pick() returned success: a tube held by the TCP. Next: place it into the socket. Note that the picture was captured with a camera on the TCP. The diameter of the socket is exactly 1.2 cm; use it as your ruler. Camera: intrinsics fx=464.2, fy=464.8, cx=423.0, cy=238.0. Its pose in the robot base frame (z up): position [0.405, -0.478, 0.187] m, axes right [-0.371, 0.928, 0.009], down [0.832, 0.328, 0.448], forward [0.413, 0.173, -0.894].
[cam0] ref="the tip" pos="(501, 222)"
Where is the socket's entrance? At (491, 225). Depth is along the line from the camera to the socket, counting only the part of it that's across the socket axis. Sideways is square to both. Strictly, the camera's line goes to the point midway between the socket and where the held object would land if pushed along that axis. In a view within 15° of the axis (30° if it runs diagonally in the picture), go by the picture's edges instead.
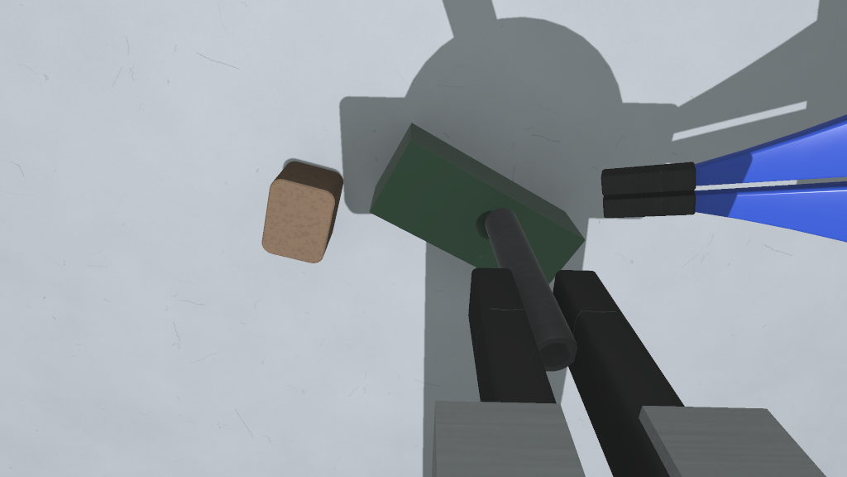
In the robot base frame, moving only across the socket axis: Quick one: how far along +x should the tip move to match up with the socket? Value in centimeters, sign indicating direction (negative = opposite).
+0.56
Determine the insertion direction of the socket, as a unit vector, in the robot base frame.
[0.00, 0.00, -1.00]
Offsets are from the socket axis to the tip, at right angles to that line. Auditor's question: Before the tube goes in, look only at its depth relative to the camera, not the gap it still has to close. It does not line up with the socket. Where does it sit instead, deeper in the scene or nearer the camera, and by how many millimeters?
Nearer the camera, 4.2 mm
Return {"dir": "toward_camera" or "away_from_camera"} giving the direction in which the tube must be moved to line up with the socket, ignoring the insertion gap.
{"dir": "away_from_camera"}
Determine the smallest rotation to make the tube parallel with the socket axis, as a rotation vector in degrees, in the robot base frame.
[4, -3, 0]
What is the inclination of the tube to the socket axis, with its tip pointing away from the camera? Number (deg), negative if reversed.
-5
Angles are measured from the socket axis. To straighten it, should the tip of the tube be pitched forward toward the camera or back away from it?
The tip should be pitched back away from the camera.
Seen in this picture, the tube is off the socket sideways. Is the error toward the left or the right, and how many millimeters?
Toward the right, 3.7 mm
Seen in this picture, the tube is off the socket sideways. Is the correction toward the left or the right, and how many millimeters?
Toward the left, 3.7 mm
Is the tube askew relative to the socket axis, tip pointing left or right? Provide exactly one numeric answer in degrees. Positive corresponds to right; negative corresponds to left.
-1
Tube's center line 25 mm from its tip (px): (516, 261)
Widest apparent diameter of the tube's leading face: 33 px
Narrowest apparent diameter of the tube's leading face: 28 px
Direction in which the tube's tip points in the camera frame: [-0.05, -0.51, 0.86]
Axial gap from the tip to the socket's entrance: 0.91 cm
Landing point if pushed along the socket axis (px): (497, 212)
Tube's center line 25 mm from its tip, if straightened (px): (513, 256)
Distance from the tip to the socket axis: 0.56 cm
